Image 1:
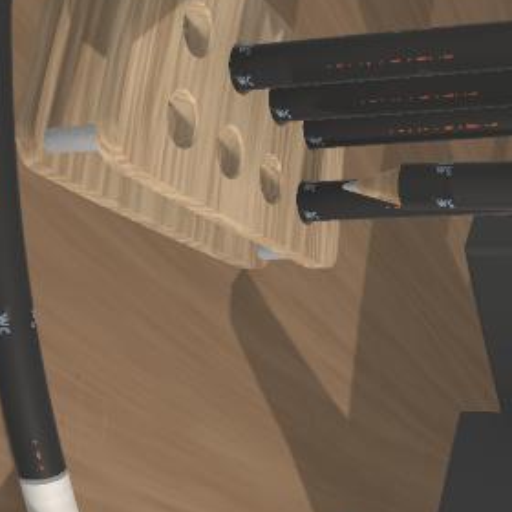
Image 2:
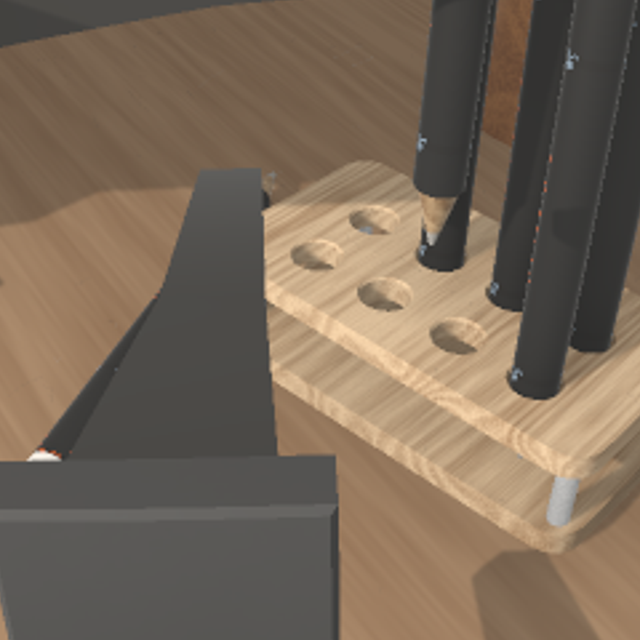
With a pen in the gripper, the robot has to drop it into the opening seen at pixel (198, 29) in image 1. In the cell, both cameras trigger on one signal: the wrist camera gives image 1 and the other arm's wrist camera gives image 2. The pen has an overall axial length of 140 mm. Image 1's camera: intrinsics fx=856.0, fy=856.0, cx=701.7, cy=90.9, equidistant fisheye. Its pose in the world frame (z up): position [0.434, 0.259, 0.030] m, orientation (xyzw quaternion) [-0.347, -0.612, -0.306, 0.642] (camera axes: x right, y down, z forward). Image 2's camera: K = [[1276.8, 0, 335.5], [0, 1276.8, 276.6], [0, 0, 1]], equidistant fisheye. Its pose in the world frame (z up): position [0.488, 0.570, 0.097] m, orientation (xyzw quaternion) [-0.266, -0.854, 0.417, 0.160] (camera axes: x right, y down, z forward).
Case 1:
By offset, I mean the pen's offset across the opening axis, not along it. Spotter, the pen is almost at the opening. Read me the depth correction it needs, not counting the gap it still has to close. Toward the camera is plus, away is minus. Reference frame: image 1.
+21.3 mm

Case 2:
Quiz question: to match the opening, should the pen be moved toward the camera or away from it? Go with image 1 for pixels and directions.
Toward it

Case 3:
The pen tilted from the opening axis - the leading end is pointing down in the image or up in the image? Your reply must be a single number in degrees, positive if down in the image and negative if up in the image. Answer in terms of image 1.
-2.4

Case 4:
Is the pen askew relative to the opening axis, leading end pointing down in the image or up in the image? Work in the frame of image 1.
up
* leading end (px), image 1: [343, 186]
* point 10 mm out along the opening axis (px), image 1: [237, 24]
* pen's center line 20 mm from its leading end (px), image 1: [426, 186]
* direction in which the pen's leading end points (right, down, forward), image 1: [-1.00, 0.03, -0.03]
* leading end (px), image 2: [431, 243]
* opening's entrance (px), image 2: [374, 219]
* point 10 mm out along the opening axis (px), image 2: [377, 184]
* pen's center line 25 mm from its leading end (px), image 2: [444, 140]
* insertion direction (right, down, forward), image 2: [-0.05, 0.80, 0.60]
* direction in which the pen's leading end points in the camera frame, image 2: [-0.06, 0.77, 0.64]
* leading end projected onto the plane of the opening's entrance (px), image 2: [420, 332]
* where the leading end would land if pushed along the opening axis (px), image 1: [257, 190]
